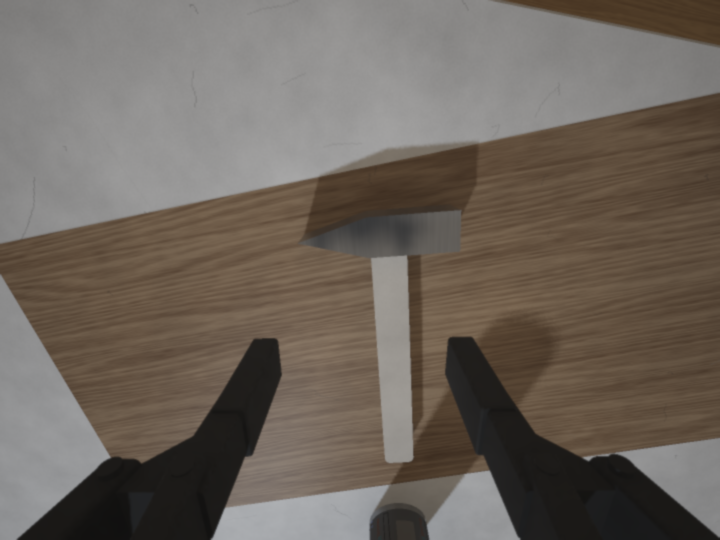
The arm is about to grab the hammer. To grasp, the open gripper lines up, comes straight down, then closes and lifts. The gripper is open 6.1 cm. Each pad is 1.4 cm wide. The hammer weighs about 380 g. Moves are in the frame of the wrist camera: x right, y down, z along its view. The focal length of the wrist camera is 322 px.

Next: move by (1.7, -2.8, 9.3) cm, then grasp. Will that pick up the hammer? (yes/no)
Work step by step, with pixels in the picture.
Open fingertips: (340, 276) and (433, 275)
Their height above the table: 0.8 cm
Way in: clear.
The fingers overlap it by 1.0 cm from their tips.
Width at the pads: 2.1 cm
Once gripped, the pads press on it head-on.
Weight: about 380 g
Center of mass: (392, 247), 2.1 cm horizontally from the middle of where it's gripped
The pads can hold that.
Answer: yes

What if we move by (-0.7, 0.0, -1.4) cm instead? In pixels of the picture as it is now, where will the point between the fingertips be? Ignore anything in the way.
(341, 368)

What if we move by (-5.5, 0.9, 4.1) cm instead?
(251, 353)

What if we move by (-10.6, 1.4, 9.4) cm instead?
(200, 340)

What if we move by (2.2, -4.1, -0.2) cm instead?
(425, 246)
